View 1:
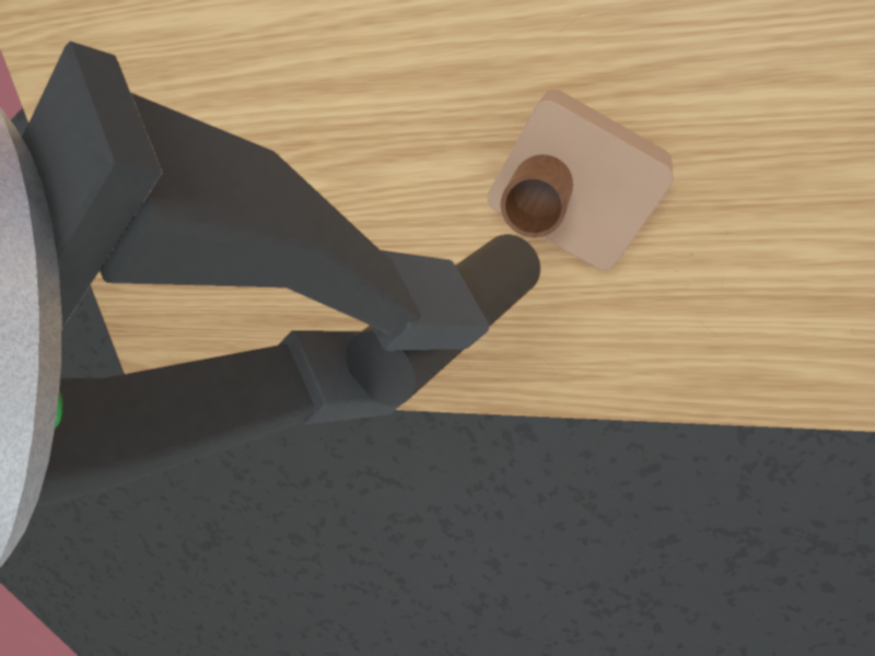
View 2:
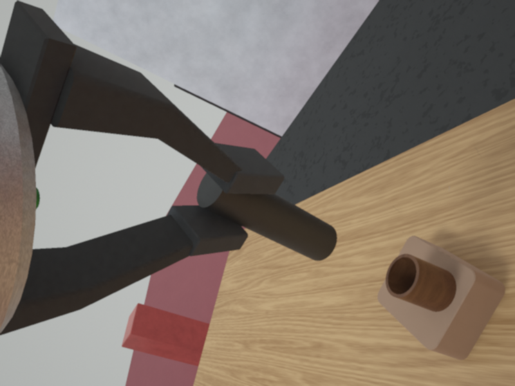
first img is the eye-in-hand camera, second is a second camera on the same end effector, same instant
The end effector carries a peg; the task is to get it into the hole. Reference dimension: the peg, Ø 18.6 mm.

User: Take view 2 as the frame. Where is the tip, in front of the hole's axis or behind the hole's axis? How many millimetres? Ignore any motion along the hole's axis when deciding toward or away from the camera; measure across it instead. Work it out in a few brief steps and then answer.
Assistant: View 2: tip at [321, 242], hole at [401, 275]
View 1: tip at [511, 264], hole at [533, 206]
Let g be the gap along the axis, d the offset away from view 2's camera, and s the offset downward in view 2
s ≈ -0.4 mm
In view 2 it looks 38.5 mm out along the axis: 0.76 g + 0.65 d = 38.5
In view 1 it looks 0.9 mm across the axis (right is positive): 1.0 d - 0.07 s = 0.9
Solving: g = 49.9 mm, d = 0.9 mm
Final answer: behind, 0.9 mm
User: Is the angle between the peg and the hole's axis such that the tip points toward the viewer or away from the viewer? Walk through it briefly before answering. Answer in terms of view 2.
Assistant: If it were straight, the peg would be seen about 60° from end-on
It's seen about 45° from end-on
Its back end leans 60 - 45 = 15° toward the viewer, so its tip points away from the viewer
Final answer: away
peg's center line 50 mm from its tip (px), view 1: [419, 337]
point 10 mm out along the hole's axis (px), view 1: [528, 216]
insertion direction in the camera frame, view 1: [0.25, -0.47, 0.84]
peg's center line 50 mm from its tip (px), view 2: [243, 201]
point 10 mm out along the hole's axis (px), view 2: [386, 269]
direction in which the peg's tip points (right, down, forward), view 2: [0.72, 0.40, 0.57]
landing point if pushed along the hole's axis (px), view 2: [400, 274]
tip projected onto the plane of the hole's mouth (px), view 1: [535, 208]
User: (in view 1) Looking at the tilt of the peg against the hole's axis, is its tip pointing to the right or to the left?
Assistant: right
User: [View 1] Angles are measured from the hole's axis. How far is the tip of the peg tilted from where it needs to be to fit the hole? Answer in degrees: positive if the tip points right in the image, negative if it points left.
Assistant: +15°
